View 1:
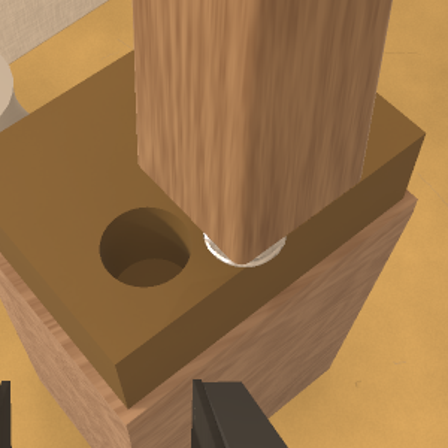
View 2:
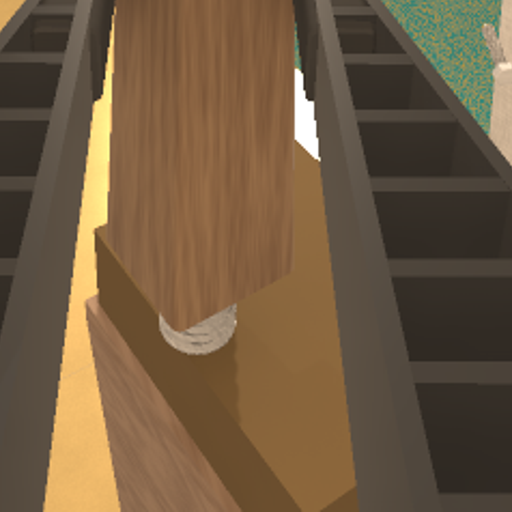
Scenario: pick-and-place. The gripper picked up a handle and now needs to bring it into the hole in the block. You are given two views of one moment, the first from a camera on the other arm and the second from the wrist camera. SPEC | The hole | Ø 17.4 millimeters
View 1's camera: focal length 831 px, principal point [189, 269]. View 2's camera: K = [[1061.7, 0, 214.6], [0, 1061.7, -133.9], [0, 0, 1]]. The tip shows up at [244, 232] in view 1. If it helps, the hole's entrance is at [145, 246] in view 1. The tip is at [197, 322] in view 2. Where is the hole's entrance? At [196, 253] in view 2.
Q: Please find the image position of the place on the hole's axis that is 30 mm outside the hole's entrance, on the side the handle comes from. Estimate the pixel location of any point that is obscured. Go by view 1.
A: [130, 149]
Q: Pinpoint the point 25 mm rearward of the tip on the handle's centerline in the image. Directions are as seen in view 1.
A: [249, 150]
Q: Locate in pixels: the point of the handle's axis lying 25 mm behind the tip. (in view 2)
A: [199, 234]
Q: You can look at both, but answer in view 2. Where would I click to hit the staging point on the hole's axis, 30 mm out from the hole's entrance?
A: [197, 148]
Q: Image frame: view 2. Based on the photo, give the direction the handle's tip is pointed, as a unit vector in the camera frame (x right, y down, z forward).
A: [-0.02, 0.88, 0.47]
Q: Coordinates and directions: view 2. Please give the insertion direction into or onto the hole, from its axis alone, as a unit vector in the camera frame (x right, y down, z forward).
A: [-0.01, 0.89, 0.46]
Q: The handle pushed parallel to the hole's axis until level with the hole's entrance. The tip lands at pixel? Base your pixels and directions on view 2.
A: [197, 325]
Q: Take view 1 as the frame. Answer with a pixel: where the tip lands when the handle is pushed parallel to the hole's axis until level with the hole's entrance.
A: [243, 235]
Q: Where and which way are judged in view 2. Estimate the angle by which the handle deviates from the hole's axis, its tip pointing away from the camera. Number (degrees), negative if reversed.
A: 1
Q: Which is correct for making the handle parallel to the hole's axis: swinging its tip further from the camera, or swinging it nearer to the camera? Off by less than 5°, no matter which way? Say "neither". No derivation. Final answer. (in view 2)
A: neither
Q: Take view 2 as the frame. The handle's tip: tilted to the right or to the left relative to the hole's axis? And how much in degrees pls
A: 1° left
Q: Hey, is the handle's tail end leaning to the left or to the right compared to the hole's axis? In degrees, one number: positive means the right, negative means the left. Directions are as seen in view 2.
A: 1
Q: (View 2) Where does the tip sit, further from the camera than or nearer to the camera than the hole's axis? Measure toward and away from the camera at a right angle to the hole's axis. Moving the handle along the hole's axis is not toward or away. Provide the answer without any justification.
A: Nearer
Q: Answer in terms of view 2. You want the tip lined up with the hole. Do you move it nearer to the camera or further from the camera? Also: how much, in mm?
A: 19 mm further
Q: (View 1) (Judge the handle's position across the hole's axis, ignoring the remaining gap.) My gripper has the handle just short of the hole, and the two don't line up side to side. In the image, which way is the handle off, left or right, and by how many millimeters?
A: Right, 19 mm
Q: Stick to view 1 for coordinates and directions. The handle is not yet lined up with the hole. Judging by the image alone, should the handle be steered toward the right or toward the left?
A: Toward the left
